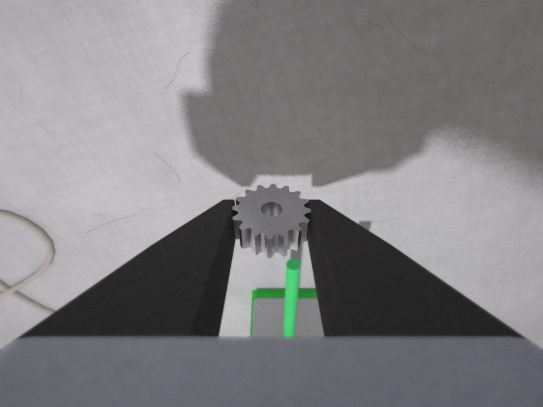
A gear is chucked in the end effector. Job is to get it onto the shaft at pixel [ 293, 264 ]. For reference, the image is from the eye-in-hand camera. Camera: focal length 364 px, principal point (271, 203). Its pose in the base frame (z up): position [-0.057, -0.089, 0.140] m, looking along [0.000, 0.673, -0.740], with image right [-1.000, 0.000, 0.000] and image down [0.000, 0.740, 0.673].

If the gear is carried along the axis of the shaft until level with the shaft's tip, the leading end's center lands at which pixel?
(271, 278)

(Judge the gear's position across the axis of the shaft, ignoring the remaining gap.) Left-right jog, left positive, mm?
-9.9 mm

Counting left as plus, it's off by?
9.9 mm

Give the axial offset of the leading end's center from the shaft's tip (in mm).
32.7 mm

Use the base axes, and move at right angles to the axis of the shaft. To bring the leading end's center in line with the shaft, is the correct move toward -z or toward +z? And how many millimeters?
-z, 7.9 mm

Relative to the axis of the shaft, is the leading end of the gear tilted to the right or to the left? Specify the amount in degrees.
0°

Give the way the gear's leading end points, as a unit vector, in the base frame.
[0.00, 1.00, 0.00]

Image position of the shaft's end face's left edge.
(286, 264)

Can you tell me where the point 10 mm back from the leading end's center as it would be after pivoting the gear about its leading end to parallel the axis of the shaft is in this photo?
(271, 209)

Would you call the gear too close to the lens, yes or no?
Yes

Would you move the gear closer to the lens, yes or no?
No

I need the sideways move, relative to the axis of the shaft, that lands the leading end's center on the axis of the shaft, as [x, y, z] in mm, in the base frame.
[-10.3, 0.0, -7.9]

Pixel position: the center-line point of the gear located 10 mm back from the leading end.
(271, 209)

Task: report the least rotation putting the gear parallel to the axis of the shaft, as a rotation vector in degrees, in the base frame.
[0, 0, 0]

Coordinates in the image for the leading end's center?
(271, 228)
